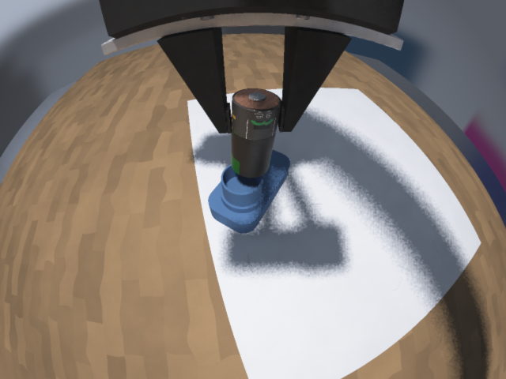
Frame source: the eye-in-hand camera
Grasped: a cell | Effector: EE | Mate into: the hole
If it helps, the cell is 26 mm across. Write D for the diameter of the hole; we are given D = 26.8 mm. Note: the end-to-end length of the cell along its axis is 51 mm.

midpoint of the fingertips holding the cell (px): [255, 127]
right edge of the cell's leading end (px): [268, 164]
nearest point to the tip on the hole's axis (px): [242, 170]
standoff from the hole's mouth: 7 mm
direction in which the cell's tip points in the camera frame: [-0.08, 0.59, 0.80]
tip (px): [250, 163]
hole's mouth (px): [242, 176]
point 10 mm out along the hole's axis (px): [241, 167]
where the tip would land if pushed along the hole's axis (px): [249, 170]
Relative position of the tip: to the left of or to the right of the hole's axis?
right
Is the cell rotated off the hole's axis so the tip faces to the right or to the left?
left
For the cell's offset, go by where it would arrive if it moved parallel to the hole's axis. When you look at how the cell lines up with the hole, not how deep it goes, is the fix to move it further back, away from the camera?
No
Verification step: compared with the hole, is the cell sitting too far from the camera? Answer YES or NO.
YES
